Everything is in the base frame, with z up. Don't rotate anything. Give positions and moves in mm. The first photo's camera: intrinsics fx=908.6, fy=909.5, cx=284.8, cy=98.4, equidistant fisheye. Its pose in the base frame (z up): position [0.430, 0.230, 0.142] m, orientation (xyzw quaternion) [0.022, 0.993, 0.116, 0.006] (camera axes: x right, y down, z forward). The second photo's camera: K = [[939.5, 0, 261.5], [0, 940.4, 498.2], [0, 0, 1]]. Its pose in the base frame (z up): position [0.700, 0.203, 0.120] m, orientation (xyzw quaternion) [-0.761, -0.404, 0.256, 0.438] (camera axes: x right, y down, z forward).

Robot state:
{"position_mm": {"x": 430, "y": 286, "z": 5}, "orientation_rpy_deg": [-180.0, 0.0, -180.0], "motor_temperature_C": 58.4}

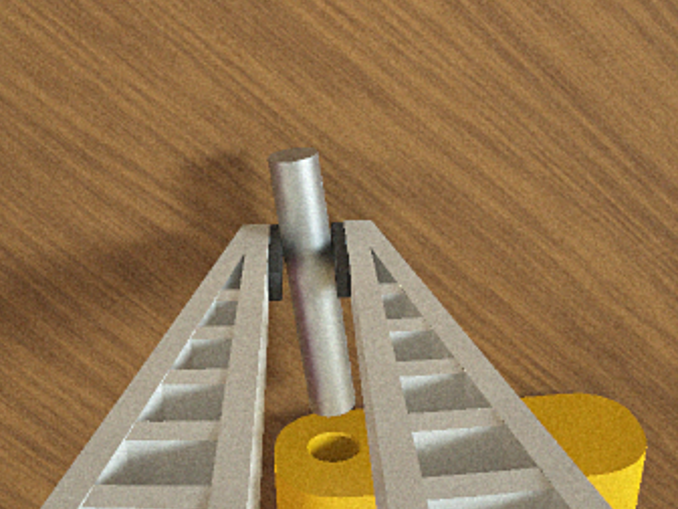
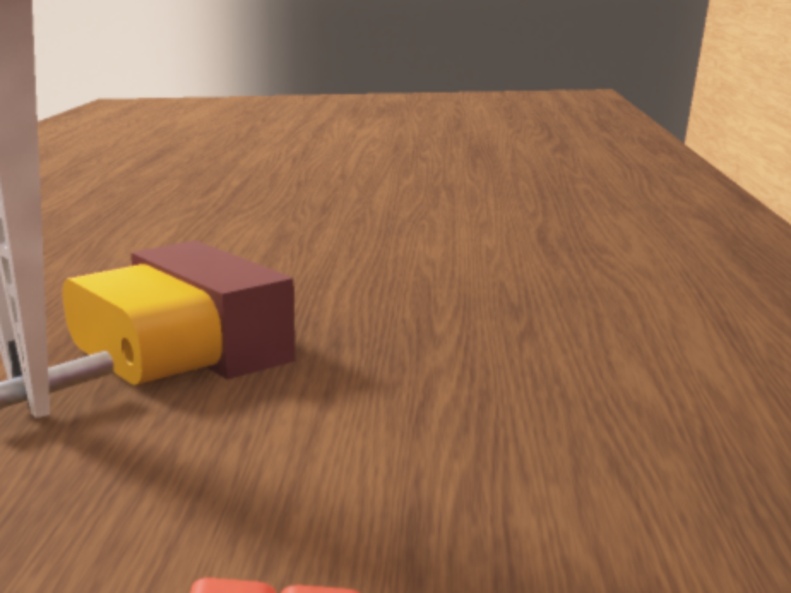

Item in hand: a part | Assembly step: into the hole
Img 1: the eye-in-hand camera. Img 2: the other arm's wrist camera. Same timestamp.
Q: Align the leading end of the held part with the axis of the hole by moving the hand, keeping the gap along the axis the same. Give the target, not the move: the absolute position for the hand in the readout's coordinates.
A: {"x": 430, "y": 286, "z": 7}
